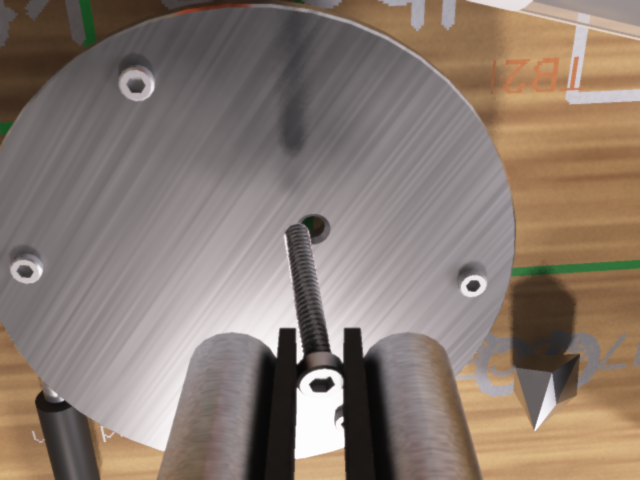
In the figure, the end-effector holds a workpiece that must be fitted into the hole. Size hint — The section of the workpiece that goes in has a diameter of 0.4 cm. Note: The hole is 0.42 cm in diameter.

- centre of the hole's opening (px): (313, 229)
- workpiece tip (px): (296, 232)
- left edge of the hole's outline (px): (300, 230)
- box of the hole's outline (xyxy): [300, 218, 325, 240]
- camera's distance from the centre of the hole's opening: 12.8 cm
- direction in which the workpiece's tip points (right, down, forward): [-0.13, -0.61, 0.78]
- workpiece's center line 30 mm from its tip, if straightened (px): (309, 350)
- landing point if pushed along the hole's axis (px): (293, 206)

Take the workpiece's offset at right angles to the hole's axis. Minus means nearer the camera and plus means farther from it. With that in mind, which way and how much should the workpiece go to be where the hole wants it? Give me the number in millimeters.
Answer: +5 mm

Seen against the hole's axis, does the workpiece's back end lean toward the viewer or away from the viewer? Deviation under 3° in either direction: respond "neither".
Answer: away

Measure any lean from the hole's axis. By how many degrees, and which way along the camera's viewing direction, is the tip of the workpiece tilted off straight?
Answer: 8° toward the camera
